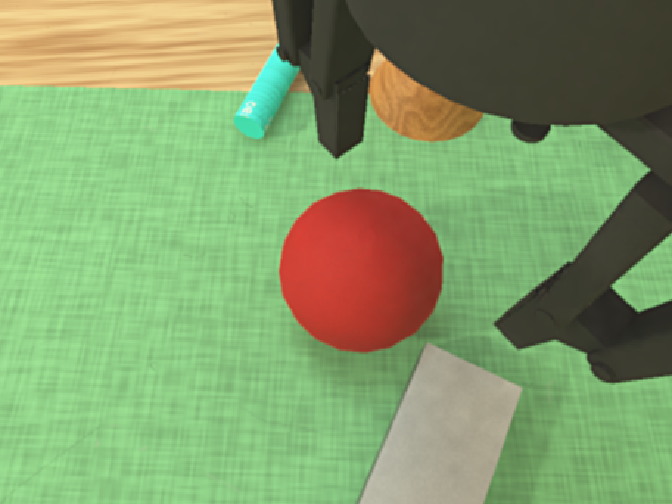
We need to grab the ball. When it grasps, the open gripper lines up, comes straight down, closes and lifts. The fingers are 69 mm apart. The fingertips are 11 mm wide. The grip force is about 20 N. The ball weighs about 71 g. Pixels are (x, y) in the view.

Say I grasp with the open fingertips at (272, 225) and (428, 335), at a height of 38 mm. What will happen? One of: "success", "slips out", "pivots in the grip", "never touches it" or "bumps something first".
success
